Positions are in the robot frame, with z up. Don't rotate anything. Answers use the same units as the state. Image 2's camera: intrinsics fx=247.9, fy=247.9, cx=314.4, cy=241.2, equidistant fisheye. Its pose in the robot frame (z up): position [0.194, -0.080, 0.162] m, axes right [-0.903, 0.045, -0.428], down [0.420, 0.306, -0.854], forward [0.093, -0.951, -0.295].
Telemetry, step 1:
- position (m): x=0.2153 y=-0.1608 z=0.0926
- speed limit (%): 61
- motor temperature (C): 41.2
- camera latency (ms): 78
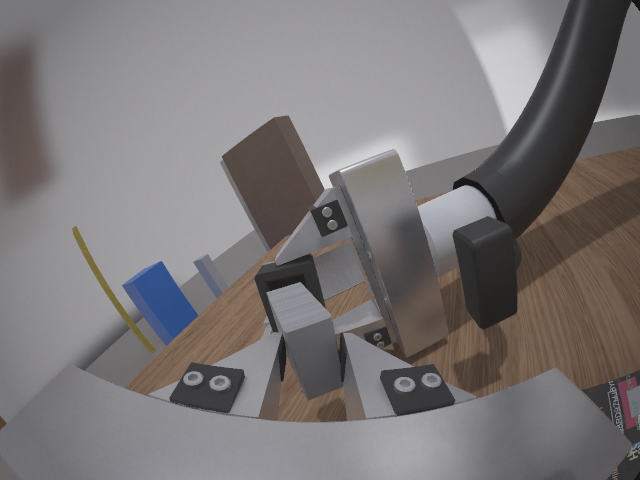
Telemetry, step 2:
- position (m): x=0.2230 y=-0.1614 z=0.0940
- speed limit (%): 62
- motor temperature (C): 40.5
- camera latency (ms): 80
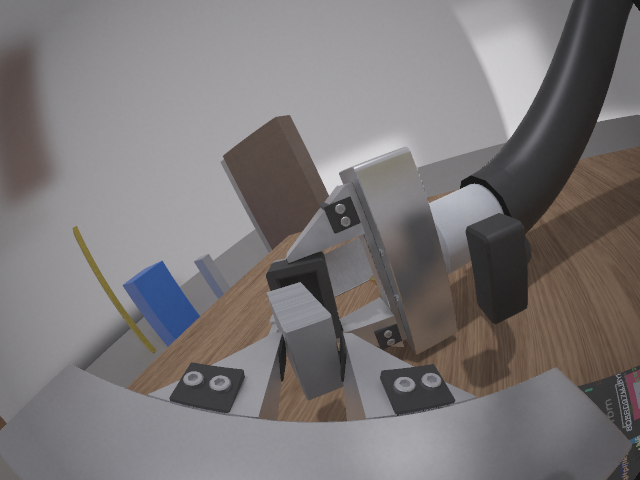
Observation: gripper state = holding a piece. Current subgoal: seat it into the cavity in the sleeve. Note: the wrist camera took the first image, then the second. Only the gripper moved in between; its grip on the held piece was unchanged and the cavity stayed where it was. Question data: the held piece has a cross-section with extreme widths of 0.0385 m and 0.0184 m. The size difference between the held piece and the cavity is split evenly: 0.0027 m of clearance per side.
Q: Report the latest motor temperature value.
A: 40.5 C
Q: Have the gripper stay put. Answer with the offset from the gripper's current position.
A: x=0.0000 y=0.0000 z=0.0000
